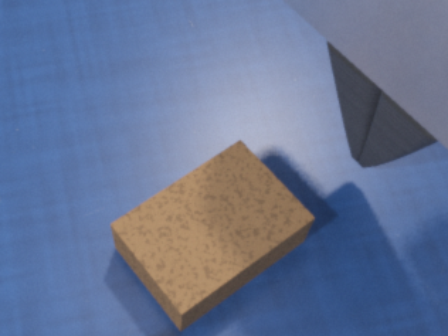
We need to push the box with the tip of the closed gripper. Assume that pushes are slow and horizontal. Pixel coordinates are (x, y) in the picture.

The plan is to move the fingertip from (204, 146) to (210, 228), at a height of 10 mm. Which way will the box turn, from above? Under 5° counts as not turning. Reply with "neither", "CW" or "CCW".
CW
